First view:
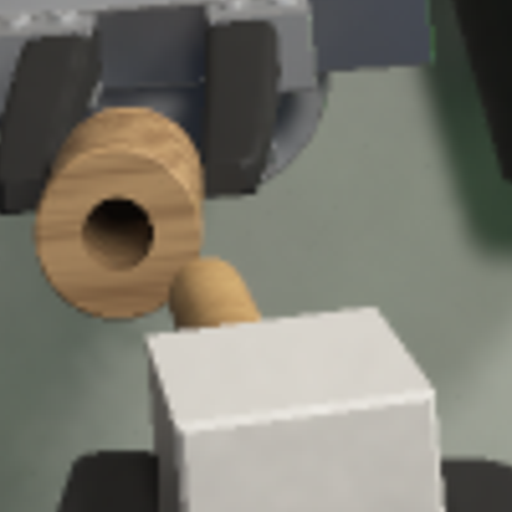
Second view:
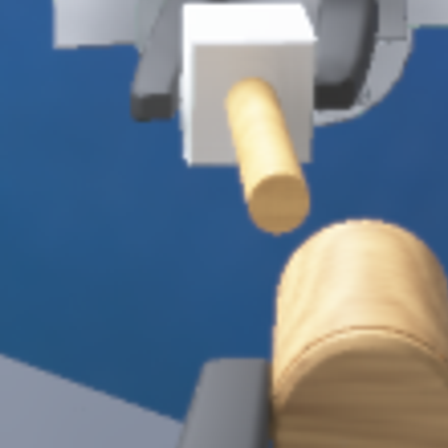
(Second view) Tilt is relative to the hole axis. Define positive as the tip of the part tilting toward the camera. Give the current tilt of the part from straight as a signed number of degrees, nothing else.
2

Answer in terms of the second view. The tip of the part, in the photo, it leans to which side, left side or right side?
right

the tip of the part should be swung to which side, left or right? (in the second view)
left

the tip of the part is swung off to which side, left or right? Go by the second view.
right

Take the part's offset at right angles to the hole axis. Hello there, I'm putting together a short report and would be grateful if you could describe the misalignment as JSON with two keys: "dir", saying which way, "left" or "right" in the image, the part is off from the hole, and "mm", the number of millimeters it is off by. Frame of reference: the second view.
{"dir": "left", "mm": 9.8}
